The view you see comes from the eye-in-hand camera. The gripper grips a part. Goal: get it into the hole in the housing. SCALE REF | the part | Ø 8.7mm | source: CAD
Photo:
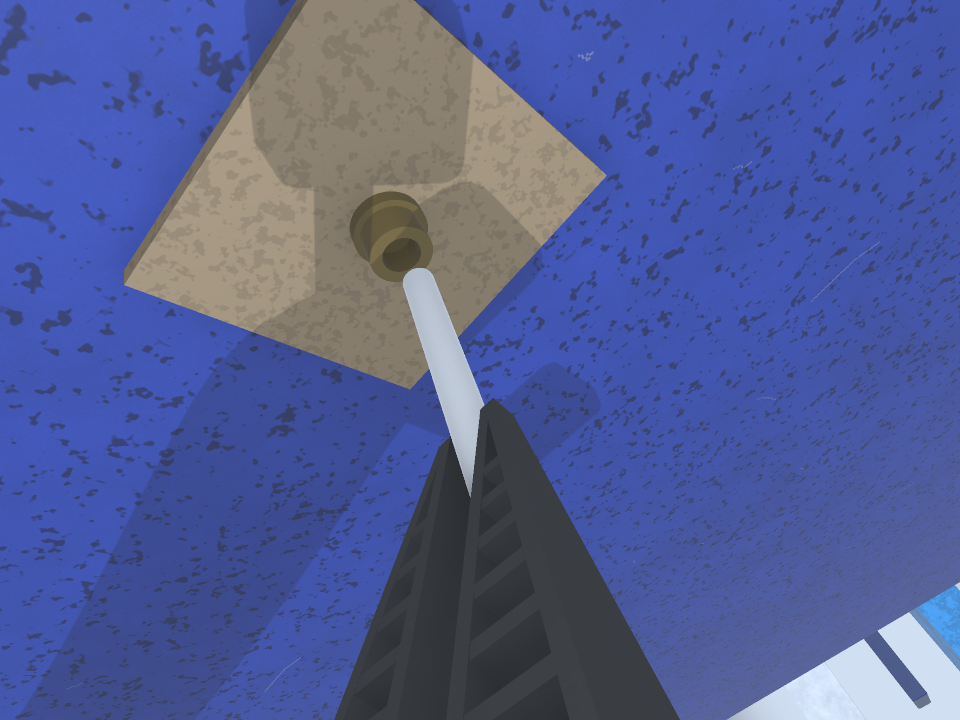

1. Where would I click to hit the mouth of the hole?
(401, 255)
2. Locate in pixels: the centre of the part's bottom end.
(418, 281)
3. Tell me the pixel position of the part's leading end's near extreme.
(412, 269)
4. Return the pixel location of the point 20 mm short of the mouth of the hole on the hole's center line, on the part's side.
(423, 297)
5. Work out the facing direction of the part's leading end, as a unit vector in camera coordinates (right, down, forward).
[-0.25, -0.59, 0.77]
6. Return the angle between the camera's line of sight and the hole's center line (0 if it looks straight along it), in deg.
38°
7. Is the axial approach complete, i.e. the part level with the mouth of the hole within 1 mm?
no
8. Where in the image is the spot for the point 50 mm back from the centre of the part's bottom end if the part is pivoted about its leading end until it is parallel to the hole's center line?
(484, 413)
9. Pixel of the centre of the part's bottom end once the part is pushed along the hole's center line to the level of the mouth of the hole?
(405, 255)
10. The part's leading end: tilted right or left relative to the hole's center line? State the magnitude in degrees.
right, 4°
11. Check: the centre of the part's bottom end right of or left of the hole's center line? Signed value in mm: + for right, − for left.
1
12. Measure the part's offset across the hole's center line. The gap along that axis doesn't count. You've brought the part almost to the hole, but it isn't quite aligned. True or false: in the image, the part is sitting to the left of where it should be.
False
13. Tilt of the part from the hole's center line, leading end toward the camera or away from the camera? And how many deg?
away, 10°
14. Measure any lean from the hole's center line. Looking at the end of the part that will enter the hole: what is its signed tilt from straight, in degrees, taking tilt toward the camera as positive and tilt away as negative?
-10°
